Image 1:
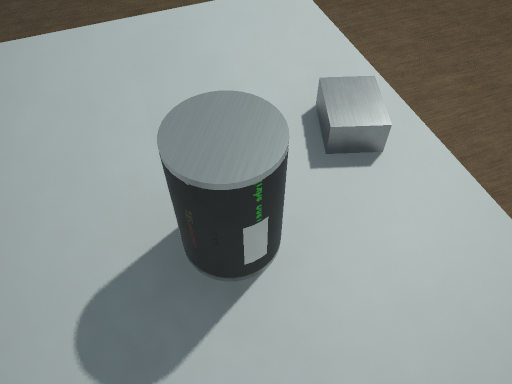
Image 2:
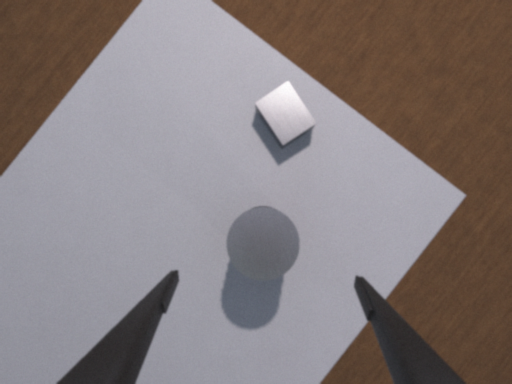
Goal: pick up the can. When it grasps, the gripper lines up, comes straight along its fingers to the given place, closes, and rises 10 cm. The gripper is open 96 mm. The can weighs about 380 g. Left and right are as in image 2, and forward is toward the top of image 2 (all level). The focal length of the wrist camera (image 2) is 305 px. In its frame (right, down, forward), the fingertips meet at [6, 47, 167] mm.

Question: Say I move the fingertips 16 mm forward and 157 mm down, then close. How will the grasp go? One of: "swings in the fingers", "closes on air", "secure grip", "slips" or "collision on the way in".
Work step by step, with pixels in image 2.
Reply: Open fingertips: [219, 225] and [309, 227]
Their height above the table: 94 mm
Way in: clear.
The fingers overlap it by 20 mm from their tips.
Width at the pads: 72 mm
Once gripped, the pads press on it about 10° from head-on.
Weight: about 380 g
Center of mass: [263, 237]
The pads can hold that.
Answer: secure grip
